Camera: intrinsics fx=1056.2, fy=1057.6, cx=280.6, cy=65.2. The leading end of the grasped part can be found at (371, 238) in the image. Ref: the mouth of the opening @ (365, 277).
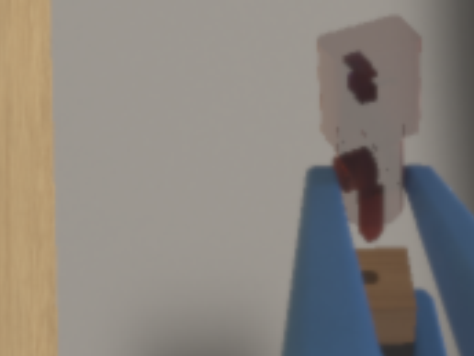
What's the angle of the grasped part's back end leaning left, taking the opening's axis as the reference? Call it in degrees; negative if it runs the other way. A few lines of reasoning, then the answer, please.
Tip at (371, 238)
30 mm back along its center line: (369, 79)
If it were straight, that would be at (380, 77)
The difference has a component of 10.8 px left
At about 7.33 px/mm, that's 10.8 / 7.33 = 1.5 mm
Its back end leans asin(1.5 / 30) = 3° that way, so its tip points right
=> 3
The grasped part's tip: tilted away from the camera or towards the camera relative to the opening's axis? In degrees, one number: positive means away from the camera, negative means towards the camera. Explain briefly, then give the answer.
If it were straight, the grasped part would be seen about 47° from end-on
It's seen about 46° from end-on
Its back end leans 47 - 46 = 1° towards the camera, so its tip points away from the camera
=> 1
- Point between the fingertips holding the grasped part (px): (368, 175)
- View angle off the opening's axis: 45 deg
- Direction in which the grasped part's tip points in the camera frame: [0.06, 0.82, 0.57]
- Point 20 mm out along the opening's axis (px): (370, 180)
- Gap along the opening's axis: 9.1 mm
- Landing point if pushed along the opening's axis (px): (369, 281)
